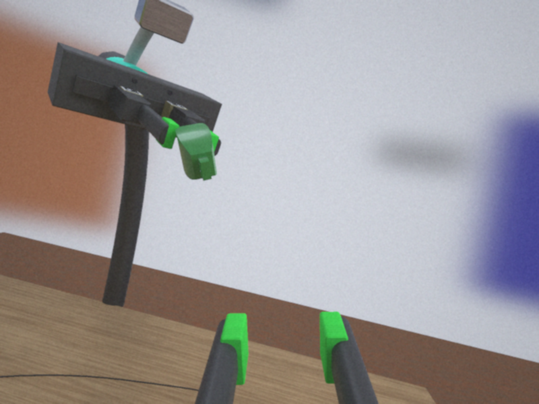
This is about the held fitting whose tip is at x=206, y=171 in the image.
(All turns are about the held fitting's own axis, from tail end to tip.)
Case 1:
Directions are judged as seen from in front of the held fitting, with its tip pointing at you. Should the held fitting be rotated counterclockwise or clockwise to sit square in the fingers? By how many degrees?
Clockwise, 30°

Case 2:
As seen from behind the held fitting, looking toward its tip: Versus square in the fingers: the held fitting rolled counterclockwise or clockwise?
Clockwise

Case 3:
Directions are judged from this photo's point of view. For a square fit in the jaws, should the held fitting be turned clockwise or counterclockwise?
Clockwise
